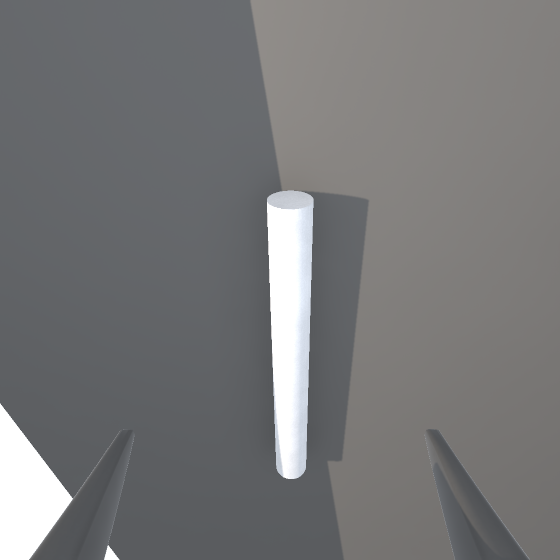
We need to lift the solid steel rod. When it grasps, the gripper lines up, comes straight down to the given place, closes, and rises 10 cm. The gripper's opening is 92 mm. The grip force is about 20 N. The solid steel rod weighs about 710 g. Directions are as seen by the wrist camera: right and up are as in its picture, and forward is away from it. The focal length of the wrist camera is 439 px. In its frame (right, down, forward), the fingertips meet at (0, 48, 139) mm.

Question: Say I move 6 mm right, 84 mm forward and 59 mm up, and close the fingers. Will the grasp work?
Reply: No.

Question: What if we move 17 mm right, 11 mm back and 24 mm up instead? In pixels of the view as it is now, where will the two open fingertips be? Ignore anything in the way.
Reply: (180, 362) and (495, 362)

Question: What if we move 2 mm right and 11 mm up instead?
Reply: (141, 396) and (432, 396)

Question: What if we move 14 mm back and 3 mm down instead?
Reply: (117, 460) and (441, 460)

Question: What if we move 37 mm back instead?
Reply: (79, 489) and (478, 489)

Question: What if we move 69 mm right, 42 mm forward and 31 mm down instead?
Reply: (334, 471) and (558, 471)

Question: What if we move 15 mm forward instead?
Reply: (148, 417) and (411, 417)

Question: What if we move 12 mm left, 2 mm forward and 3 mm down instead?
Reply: (98, 441) and (386, 441)

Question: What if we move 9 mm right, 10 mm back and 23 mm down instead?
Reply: (151, 523) and (466, 523)
